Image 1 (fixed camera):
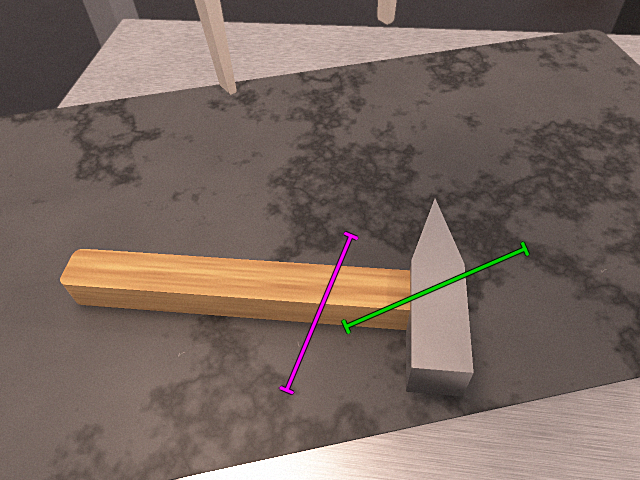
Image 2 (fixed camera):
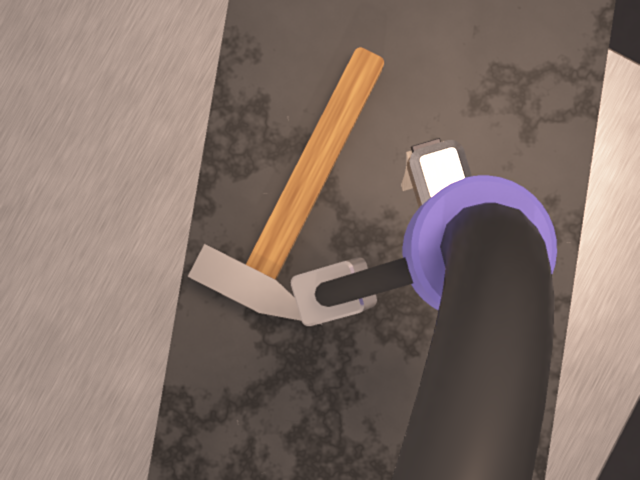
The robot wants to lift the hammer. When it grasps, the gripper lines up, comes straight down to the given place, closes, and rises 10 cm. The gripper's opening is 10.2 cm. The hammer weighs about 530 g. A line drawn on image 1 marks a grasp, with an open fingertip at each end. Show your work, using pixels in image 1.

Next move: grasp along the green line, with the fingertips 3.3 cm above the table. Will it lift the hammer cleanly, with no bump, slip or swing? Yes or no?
Open fingertips: (346, 326) and (524, 248)
Way in: clear.
Between the pads: nothing. They close 0.5 cm short of it.
Answer: No
